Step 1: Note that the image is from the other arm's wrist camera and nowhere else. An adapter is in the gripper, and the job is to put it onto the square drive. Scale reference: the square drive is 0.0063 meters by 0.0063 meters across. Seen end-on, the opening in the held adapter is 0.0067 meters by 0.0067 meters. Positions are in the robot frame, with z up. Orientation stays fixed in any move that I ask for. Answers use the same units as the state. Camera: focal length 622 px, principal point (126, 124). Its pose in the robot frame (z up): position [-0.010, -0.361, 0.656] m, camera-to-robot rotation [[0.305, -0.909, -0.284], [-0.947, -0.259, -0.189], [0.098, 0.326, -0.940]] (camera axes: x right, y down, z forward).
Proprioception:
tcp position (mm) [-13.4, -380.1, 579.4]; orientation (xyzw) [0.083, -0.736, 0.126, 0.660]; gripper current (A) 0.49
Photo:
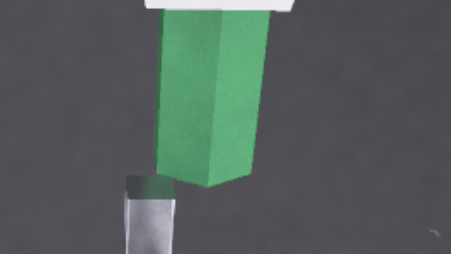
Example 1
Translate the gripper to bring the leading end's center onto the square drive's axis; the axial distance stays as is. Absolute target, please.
[-16.0, -373.0, 583.2]

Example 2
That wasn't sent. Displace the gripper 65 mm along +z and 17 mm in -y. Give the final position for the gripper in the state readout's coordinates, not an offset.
[-13.4, -397.1, 644.4]

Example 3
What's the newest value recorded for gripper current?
0.49 A
